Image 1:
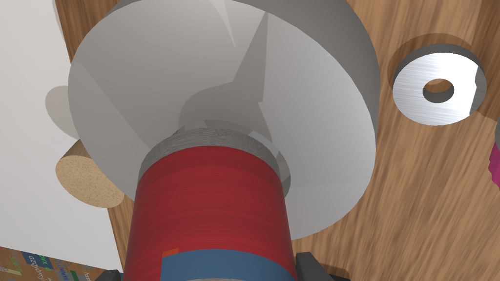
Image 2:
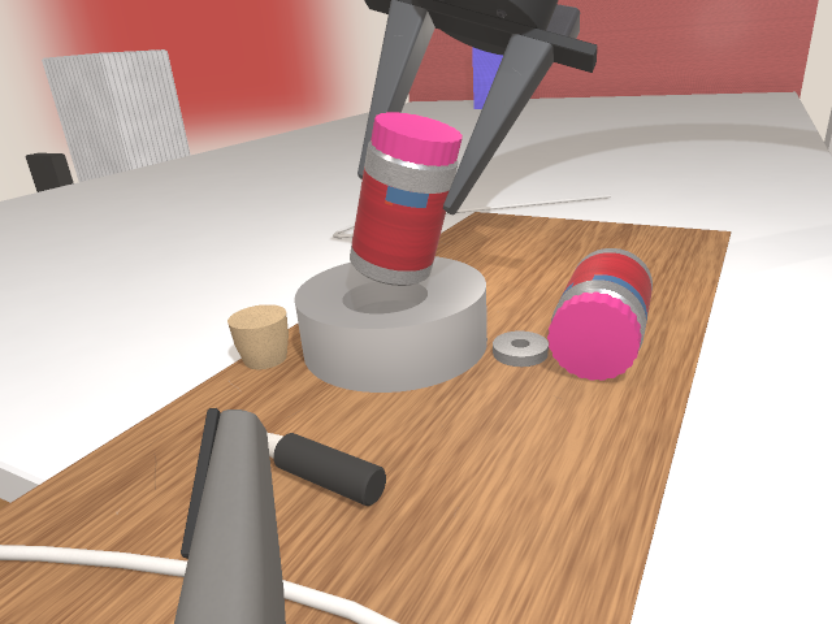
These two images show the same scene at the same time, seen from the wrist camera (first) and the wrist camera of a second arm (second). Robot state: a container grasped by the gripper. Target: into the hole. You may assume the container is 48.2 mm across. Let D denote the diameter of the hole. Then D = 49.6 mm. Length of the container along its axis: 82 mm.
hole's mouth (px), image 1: (226, 171)
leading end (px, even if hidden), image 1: (210, 177)
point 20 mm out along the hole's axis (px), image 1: (211, 210)
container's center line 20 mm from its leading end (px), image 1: (210, 223)
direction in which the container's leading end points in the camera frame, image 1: [-0.07, -0.65, 0.75]
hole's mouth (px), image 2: (385, 295)
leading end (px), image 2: (390, 265)
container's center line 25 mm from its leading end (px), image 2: (398, 227)
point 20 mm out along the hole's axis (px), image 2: (382, 263)
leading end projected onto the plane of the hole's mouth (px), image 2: (392, 288)
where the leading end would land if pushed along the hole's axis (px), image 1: (222, 150)
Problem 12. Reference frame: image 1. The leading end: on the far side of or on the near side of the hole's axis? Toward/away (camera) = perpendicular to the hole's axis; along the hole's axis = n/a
near side
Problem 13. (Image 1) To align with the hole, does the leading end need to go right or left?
right
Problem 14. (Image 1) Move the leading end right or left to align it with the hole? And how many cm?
0.45 cm right
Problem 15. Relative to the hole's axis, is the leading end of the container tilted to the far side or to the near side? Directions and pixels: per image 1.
far side
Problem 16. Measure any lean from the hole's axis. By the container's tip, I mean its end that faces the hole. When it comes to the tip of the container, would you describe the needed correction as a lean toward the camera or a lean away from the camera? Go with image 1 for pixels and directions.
Toward
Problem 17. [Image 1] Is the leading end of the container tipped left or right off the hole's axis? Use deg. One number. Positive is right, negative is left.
-16
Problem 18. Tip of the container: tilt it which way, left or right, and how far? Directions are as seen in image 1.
16° to the right
